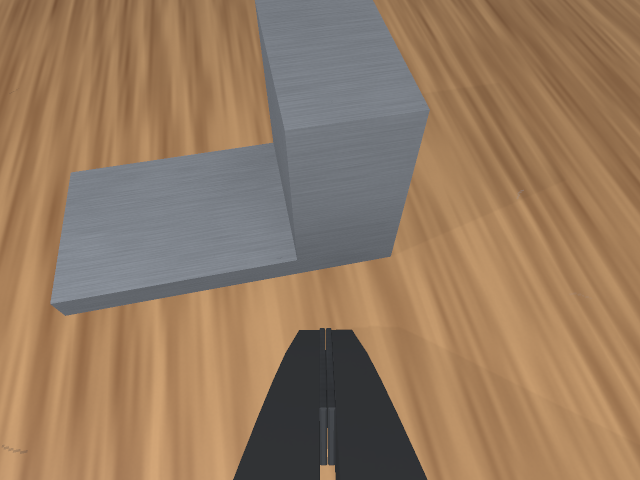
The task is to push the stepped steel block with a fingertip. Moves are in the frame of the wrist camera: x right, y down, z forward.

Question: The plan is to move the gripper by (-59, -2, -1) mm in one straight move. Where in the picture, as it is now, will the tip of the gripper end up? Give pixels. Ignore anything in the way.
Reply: (126, 343)

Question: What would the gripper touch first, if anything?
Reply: Nothing

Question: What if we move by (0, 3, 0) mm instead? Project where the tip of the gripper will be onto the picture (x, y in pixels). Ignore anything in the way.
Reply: (325, 360)

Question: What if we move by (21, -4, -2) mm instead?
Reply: (395, 338)

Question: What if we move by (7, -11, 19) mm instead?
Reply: (344, 305)

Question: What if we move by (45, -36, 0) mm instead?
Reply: (473, 230)

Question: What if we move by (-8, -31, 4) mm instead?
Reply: (298, 248)
